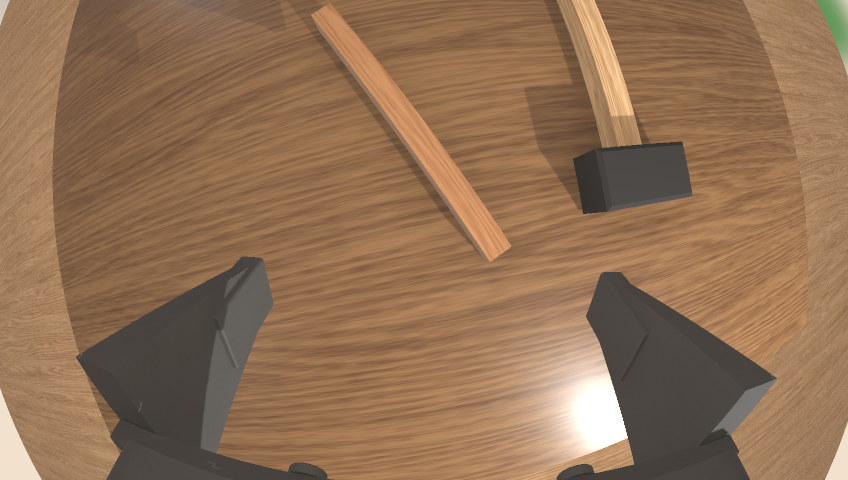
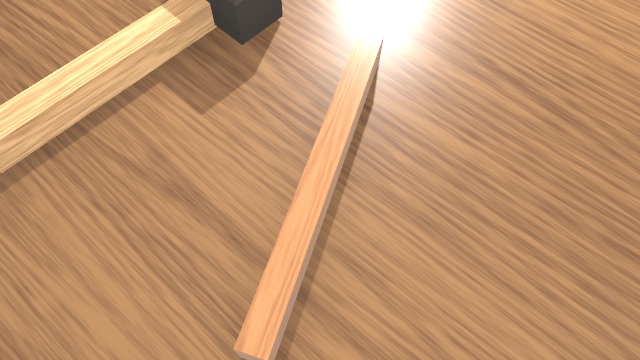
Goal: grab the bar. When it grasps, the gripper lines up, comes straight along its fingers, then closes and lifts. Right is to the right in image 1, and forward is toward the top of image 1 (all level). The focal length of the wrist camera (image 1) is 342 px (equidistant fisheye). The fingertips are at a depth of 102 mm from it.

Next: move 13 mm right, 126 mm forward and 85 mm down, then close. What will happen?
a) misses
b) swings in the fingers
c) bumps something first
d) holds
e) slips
a

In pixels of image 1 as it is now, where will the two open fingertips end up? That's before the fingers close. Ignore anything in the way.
(363, 49) and (535, 60)

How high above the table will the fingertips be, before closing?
41 mm

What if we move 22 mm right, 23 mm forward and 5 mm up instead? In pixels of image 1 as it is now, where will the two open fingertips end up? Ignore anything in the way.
(329, 207) and (654, 225)

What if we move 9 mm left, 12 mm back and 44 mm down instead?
(293, 293) and (527, 304)
